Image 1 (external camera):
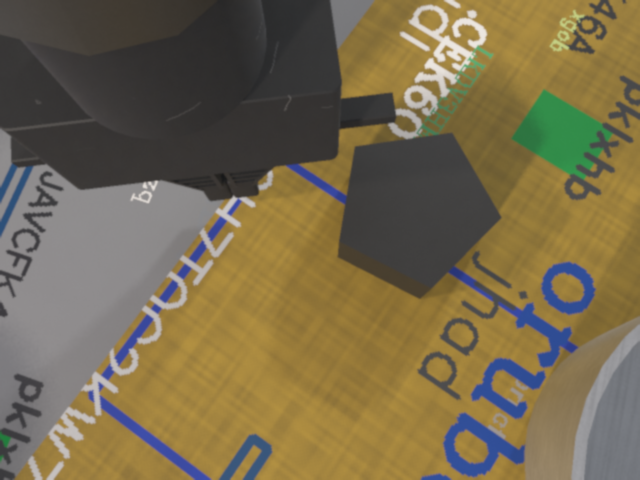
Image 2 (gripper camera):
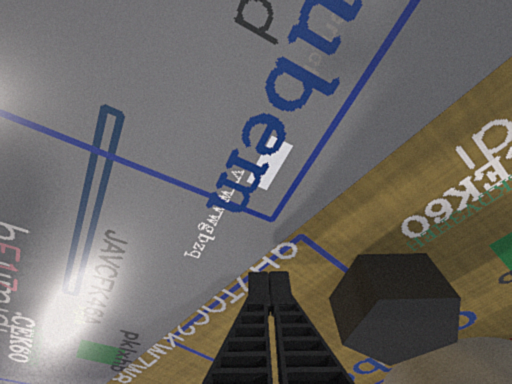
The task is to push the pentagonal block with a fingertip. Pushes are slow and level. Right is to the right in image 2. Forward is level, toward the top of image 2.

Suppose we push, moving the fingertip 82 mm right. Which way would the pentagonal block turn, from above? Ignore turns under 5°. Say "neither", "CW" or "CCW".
CW
